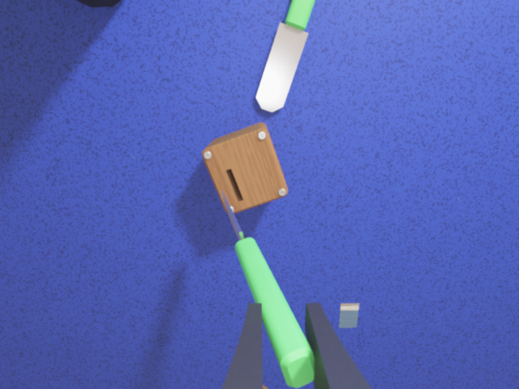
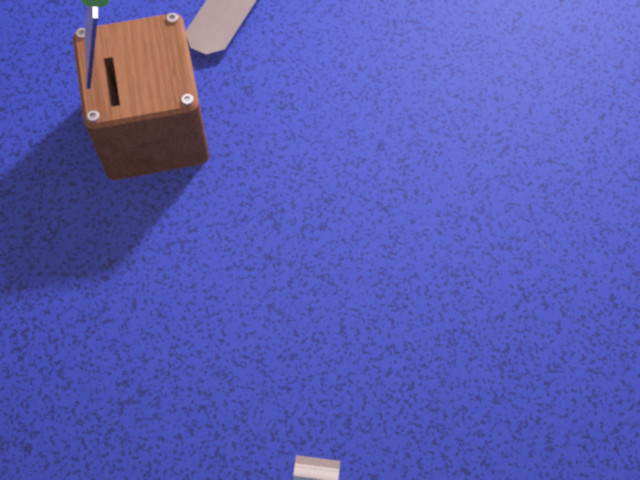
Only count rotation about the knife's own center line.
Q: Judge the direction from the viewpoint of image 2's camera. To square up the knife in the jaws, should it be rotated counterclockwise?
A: No
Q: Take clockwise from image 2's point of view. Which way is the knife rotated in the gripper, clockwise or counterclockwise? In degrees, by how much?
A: 14.2° counterclockwise
